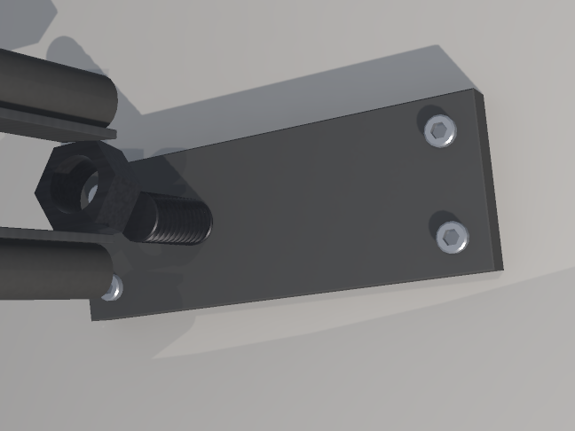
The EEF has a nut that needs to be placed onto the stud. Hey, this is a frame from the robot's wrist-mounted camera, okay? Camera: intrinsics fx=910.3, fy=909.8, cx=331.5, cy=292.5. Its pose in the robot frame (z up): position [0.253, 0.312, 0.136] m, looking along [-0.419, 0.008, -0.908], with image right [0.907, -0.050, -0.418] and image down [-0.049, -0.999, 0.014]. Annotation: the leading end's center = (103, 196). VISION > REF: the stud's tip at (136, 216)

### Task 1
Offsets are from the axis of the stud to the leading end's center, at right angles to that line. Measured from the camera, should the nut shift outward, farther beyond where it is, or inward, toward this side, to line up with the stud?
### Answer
Inward
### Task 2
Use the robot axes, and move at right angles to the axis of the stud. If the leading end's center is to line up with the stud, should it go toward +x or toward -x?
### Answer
+x
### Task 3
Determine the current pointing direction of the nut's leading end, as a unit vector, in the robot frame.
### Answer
[-0.01, -0.17, -0.99]
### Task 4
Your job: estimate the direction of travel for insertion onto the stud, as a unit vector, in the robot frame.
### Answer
[0.00, 0.00, -1.00]
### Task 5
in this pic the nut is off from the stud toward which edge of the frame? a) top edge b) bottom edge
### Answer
a
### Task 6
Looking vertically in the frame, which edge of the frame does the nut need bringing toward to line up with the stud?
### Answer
The bottom edge
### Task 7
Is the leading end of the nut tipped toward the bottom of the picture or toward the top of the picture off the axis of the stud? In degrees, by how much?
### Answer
9.9 degrees down
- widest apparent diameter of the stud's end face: 50 px
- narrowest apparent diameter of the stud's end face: 41 px
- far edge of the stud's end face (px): (116, 214)
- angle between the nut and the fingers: 12.7 degrees
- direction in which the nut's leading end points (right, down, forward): [0.41, 0.16, 0.90]
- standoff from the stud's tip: 2.6 mm
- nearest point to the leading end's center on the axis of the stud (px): (126, 215)
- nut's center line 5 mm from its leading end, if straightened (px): (81, 193)
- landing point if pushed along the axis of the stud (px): (114, 197)
